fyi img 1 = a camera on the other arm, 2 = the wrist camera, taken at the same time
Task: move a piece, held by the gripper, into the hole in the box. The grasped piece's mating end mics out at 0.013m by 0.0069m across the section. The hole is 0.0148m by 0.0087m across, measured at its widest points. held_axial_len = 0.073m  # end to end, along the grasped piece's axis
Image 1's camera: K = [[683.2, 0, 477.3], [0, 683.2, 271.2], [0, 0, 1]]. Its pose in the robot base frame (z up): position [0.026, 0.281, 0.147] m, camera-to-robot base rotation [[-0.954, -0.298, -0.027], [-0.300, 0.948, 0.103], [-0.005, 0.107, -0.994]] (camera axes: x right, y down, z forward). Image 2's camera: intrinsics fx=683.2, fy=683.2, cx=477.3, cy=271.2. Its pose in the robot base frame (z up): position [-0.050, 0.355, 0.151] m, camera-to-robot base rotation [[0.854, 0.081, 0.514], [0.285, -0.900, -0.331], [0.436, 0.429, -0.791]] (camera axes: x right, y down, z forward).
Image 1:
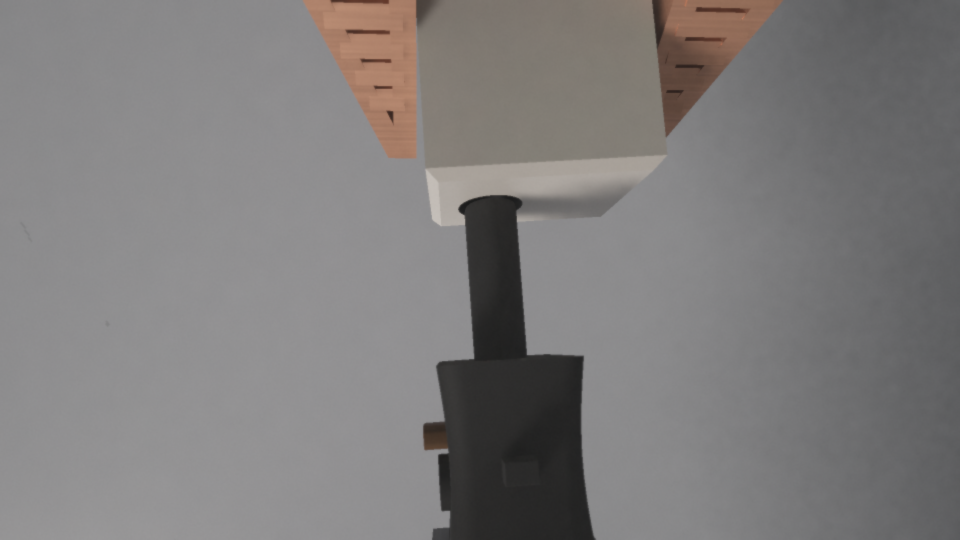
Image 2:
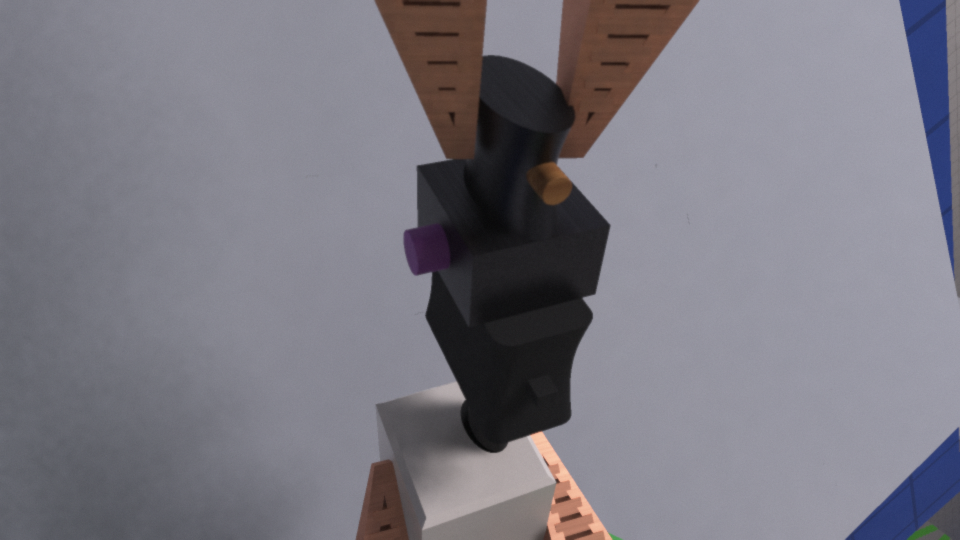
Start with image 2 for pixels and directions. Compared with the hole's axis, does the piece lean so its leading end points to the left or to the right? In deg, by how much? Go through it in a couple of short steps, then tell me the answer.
Leading end at [487, 426]
50 mm back along its center line: [505, 230]
If it were straight, that would be at [505, 230]
The difference has a component of 0.0 px to the right
At about 6.49 px/mm, that's 0.0 / 6.49 = 0.0 mm
Its rear end leans asin(0.0 / 50) = 0° that way
=> 0°

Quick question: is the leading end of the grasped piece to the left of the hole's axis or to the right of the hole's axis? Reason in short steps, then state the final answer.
Leading end at [487, 426], hole at [484, 423]
Gap along the axis ≈ 0.3 mm
Pushed straight in, it lands at [487, 427]
Its miss has a component of 3.2 px to the right
Scale that way ≈ 4.93 px/mm
Offset = 3.2 / 4.93 = 0.6 mm
=> Right

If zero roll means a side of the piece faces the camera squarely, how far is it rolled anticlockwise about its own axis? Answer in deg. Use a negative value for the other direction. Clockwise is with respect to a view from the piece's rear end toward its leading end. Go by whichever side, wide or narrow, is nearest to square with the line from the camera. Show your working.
Across its leading end, its midline runs from [472, 431] to [502, 422]
Square to the camera, that would run from [471, 425] to [503, 428]
So it's rolled about 27° anticlockwise
=> 27

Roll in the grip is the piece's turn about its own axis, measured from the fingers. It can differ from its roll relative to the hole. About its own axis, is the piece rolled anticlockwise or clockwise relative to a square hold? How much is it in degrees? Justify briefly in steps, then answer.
Across its leading end, its midline runs from [472, 431] to [502, 422]
Square in the fingers, that would run from [471, 427] to [503, 425]
So it's rolled about 17° anticlockwise
=> Anticlockwise, 17°

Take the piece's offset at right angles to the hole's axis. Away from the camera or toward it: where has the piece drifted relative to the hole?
Toward it

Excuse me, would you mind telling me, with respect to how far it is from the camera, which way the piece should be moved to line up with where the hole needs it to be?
Farther from the camera

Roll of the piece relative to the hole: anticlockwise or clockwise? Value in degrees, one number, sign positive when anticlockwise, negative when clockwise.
0
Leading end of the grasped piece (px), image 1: [489, 207]
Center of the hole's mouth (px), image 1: [490, 207]
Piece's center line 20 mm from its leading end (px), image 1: [500, 358]
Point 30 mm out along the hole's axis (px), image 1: [506, 433]
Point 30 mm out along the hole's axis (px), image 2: [493, 318]
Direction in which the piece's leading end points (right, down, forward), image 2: [-0.05, 0.75, 0.66]
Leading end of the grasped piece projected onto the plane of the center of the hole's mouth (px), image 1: [489, 205]

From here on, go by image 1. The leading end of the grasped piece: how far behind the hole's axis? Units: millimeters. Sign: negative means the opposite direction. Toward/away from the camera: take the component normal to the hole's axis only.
-1.2
